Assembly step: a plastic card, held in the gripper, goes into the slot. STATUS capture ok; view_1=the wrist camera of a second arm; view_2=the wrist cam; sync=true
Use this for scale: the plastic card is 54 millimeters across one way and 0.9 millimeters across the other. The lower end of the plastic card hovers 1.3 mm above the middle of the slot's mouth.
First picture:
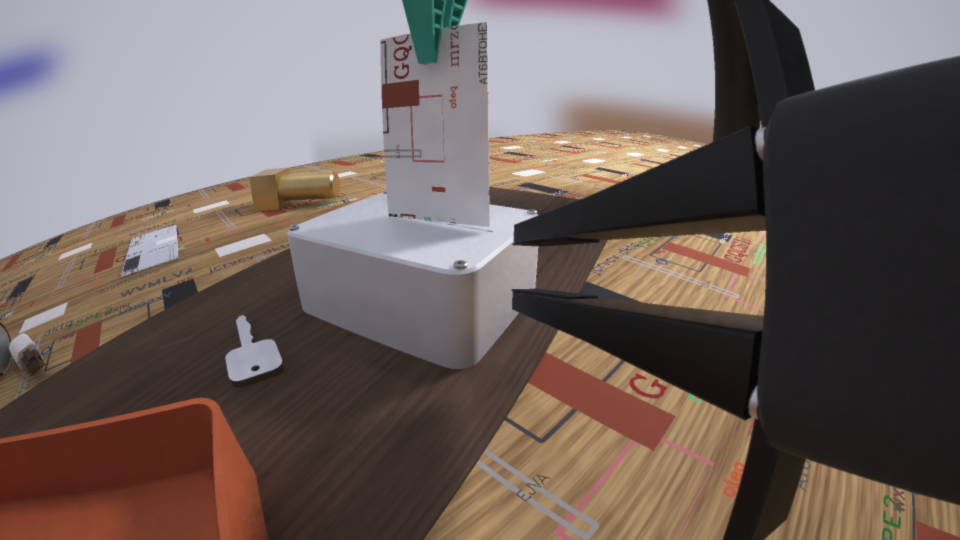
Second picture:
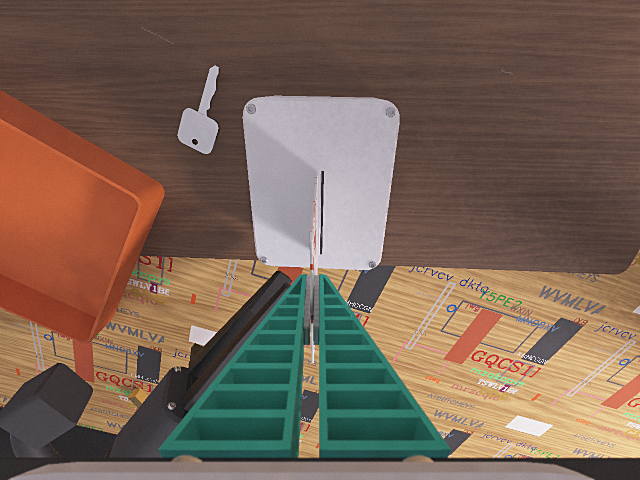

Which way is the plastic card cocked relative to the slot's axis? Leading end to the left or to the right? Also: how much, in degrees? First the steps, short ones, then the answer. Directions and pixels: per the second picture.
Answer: Leading end at (317, 216)
50 mm back along its center line: (315, 255)
If it were straight, that would be at (310, 259)
The difference has a component of 3.9 px to the right
At about 2.21 px/mm, that's 3.9 / 2.21 = 1.8 mm
Its tail end leans asin(1.8 / 50) = 2° that way, so its leading end points to the left
Final answer: Left, 2 deg

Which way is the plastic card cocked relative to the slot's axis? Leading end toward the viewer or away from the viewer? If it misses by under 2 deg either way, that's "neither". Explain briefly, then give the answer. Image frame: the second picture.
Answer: Leading end at (317, 216)
50 mm back along its center line: (315, 255)
If it were straight, that would be at (310, 259)
The difference has a component of 4.6 px toward the viewer
At about 1.9 px/mm, that's 4.6 / 1.9 = 2.4 mm
Its tail end leans asin(2.4 / 50) = 3° that way, so its leading end points away from the viewer
Final answer: Away
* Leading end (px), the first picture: (435, 221)
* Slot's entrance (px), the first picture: (438, 222)
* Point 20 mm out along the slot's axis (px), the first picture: (437, 179)
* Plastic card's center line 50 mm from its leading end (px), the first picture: (431, 110)
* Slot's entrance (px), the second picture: (321, 215)
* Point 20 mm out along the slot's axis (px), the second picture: (319, 229)
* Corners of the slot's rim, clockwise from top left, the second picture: (321, 172), (324, 172), (322, 253), (319, 253)
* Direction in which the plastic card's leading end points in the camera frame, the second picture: [0.01, -0.42, 0.91]
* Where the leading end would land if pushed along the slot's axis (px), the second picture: (317, 215)
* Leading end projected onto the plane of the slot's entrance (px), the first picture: (435, 223)
